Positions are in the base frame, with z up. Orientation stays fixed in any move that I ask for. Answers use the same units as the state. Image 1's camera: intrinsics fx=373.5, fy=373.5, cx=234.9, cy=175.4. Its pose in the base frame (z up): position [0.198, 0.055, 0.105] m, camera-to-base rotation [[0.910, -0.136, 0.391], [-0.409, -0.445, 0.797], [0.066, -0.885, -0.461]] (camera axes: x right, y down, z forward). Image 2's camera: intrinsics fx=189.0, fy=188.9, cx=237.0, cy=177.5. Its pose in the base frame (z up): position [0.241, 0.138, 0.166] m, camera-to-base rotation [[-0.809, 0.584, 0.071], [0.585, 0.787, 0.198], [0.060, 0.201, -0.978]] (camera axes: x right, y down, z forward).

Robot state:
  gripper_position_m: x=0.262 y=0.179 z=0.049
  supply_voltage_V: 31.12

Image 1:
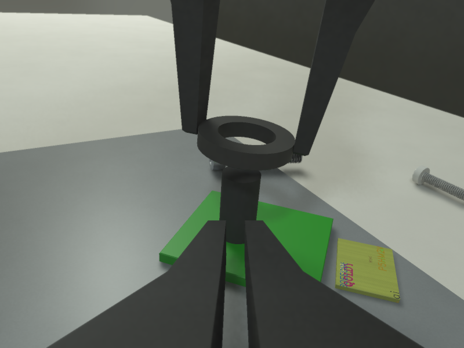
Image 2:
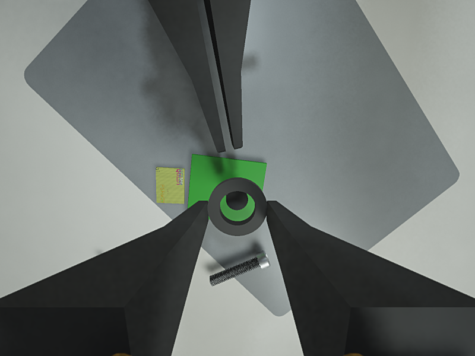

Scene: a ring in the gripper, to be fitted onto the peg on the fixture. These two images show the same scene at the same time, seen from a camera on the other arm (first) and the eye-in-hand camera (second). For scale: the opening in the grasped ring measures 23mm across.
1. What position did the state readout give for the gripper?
x=0.262 y=0.179 z=0.049
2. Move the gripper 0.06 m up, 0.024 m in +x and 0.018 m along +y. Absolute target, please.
x=0.286 y=0.197 z=0.109
